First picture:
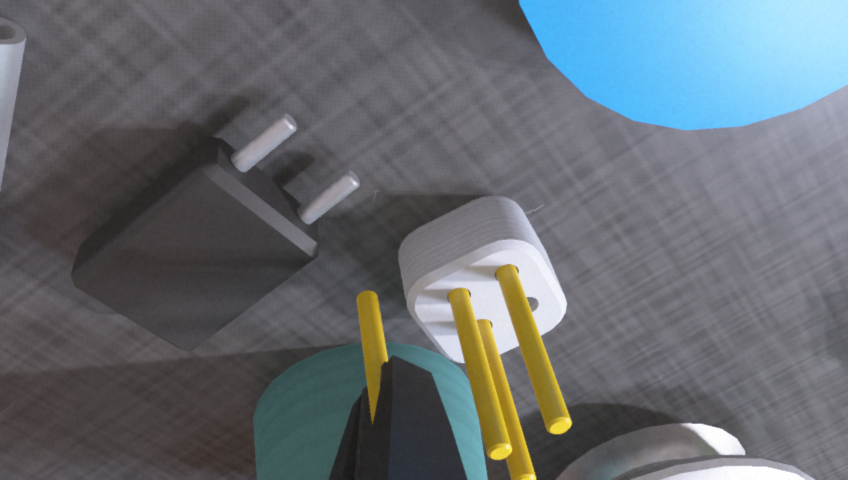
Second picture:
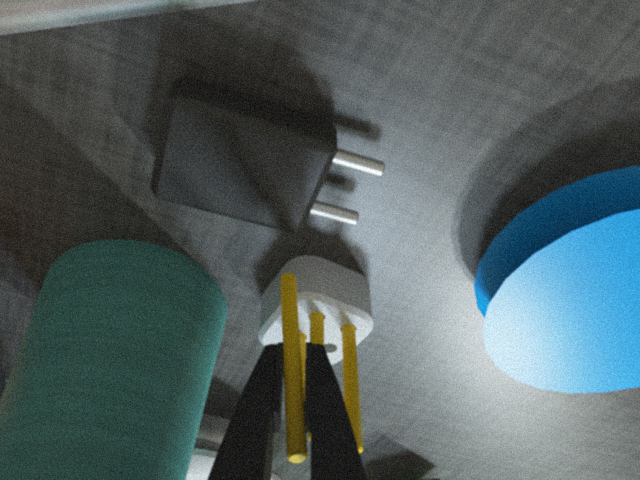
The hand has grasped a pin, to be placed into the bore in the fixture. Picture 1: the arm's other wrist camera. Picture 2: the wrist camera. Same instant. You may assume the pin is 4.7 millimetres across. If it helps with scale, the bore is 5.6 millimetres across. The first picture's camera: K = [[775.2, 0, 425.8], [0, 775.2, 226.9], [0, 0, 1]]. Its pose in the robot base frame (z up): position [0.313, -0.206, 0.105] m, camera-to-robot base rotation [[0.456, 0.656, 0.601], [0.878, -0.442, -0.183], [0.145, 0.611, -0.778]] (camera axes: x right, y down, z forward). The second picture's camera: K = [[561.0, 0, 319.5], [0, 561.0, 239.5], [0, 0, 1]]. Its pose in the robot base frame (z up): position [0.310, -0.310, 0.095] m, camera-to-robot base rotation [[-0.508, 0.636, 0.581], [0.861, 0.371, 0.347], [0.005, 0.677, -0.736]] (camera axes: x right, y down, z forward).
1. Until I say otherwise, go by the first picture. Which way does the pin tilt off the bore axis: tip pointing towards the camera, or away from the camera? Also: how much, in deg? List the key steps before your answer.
Tip at [366, 297]
20 mm back along its center line: [375, 359]
If it were straight, that would be at [375, 365]
The difference has a component of 5.5 px towards the camera
At about 3.41 px/mm, that's 5.5 / 3.41 = 1.6 mm
Its back end leans asin(1.6 / 20) = 5° that way, so its tip points away from the camera
=> 5 degrees away

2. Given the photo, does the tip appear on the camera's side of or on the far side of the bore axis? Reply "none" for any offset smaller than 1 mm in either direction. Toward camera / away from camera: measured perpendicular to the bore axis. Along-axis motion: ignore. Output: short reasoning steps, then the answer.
The first picture: tip at [366, 297], bore at [527, 305]
The second picture: tip at [288, 277], bore at [329, 348]
Let g be the gap along the axis, d the offset away from the first picture's camera, and s the offset to the right in the first picture
s ≈ -34.9 mm
In the first picture it looks -13.1 mm out along the axis: 0.73 g + 0.68 d + 0.09 s = -13.1
In the second picture it looks -12.0 mm across the axis (right is positive): -0.75 d + 0.66 s = -12.0
Solving: g = 0.1 mm, d = -14.7 mm
=> Camera's side

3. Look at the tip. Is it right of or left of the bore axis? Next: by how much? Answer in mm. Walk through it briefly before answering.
Tip at [366, 297], bore at [527, 305]
Gap along the axis ≈ 0.3 mm
Pushed straight in, it lands at [366, 296]
Its miss has a component of 153.4 px left
Scale that way ≈ 4.39 px/mm
Offset = 153.4 / 4.39 = 34.9 mm
=> 34.9 mm left
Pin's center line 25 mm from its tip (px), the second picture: [291, 342]
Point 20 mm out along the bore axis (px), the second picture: [330, 399]
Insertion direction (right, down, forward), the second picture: [0.00, -0.68, 0.74]
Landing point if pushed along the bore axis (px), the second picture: [288, 276]
